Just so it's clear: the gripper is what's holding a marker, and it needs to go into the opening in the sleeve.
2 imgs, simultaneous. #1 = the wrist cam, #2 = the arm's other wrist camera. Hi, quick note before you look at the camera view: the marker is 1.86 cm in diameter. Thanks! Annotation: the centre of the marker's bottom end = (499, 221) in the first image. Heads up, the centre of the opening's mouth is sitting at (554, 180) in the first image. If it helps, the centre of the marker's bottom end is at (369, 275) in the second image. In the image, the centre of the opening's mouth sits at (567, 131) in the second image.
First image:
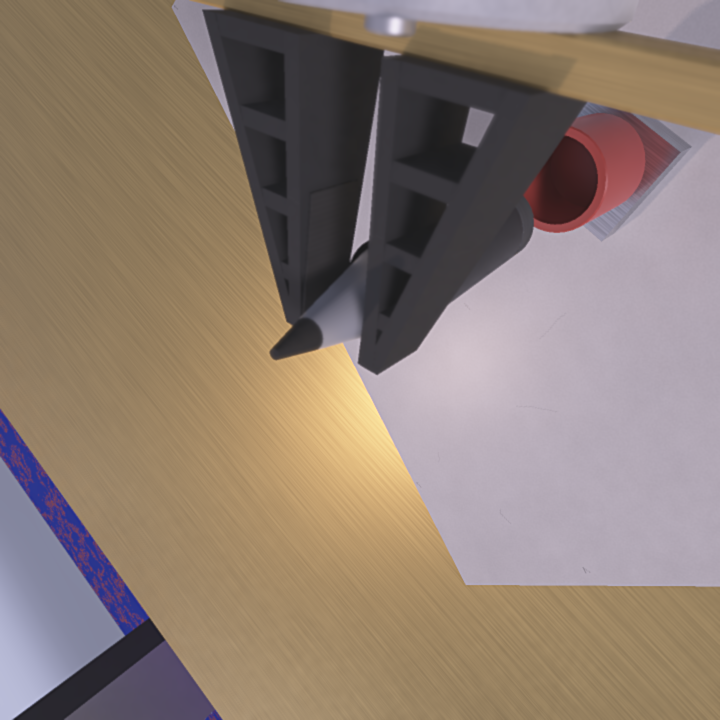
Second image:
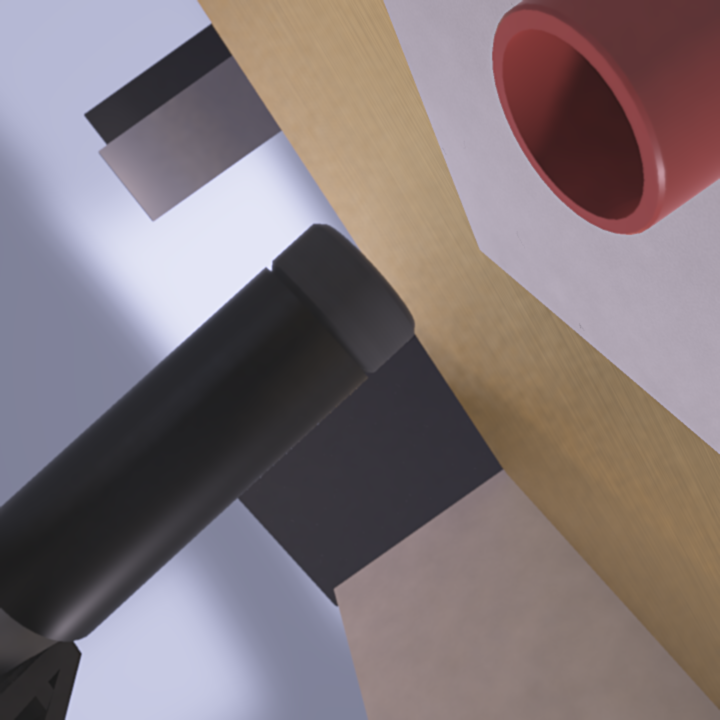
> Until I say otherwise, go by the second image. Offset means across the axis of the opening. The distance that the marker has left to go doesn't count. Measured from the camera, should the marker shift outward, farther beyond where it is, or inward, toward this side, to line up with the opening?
Inward

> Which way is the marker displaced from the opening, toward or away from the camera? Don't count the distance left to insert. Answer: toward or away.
away
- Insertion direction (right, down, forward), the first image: [0.65, -0.37, 0.67]
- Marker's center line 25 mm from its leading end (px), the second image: (220, 411)
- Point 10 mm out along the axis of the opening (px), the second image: (496, 180)
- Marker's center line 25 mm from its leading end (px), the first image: (456, 246)
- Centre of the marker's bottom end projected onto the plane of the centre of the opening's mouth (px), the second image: (552, 145)

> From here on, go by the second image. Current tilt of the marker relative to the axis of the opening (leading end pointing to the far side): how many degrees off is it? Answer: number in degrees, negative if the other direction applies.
3

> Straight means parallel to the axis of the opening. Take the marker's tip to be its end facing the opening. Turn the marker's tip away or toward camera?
toward

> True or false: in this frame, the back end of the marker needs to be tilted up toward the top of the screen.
True

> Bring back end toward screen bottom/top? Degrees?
Toward screen top, 7°
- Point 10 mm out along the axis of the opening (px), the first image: (537, 187)

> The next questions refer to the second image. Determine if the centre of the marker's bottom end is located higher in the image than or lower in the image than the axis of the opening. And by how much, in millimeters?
0.4 mm lower

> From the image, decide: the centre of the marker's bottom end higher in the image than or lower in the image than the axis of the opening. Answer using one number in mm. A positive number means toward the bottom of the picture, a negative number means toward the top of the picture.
0.4
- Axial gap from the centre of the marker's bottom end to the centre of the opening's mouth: 28.0 mm
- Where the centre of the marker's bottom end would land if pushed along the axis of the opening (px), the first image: (548, 199)
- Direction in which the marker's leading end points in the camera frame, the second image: [0.74, -0.68, 0.04]

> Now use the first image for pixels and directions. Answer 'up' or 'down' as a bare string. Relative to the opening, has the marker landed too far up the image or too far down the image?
down

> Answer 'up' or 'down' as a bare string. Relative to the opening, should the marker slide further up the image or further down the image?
up

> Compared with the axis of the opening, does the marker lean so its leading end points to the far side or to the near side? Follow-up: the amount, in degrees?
7 degrees to the far side

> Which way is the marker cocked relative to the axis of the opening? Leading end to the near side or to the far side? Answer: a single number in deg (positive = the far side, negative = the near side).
7
